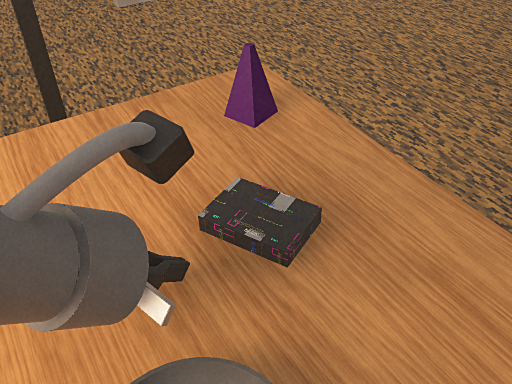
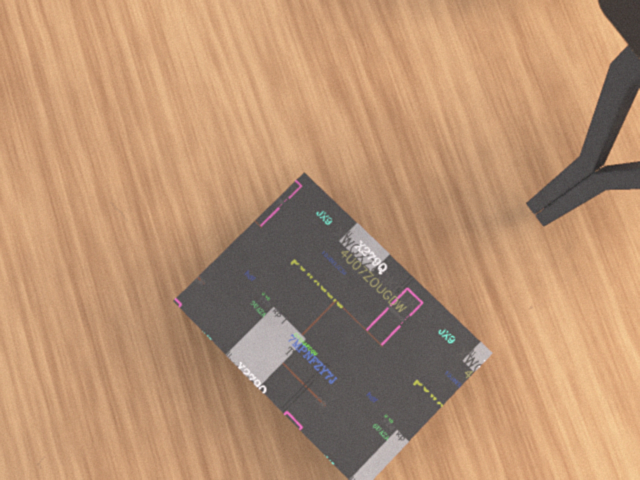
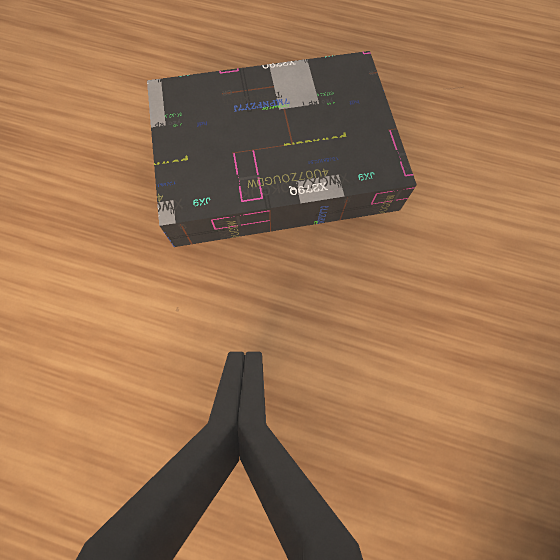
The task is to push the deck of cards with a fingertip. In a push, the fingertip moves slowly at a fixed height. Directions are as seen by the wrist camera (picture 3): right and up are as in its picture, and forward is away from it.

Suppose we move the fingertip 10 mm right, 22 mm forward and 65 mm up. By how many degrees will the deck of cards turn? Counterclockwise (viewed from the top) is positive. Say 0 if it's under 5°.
0

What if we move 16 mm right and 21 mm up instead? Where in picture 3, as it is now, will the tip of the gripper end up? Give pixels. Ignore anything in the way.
[298, 305]
